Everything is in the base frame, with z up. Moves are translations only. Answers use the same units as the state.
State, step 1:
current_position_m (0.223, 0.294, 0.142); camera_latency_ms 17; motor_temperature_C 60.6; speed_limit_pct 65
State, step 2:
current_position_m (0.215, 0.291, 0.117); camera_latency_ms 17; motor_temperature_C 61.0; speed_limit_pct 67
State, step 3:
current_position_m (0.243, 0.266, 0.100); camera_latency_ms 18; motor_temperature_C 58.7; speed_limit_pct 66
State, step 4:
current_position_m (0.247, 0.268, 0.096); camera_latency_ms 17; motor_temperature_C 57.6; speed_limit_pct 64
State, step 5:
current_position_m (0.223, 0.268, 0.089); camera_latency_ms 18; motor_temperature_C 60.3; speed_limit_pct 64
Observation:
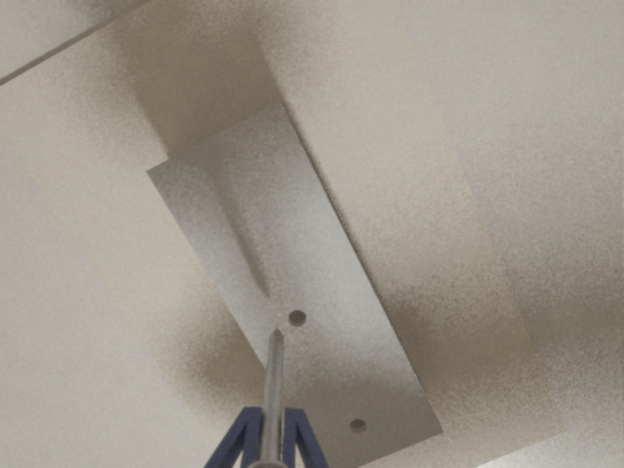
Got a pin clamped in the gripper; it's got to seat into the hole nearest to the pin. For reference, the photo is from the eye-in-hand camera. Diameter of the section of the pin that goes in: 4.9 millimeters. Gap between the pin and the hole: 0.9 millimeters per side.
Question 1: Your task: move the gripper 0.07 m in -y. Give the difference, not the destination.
(0.000, -0.070, 0.000)

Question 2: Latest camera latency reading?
18 ms

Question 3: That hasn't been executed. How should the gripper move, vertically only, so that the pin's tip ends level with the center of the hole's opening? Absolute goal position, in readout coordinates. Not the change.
(0.223, 0.268, 0.080)
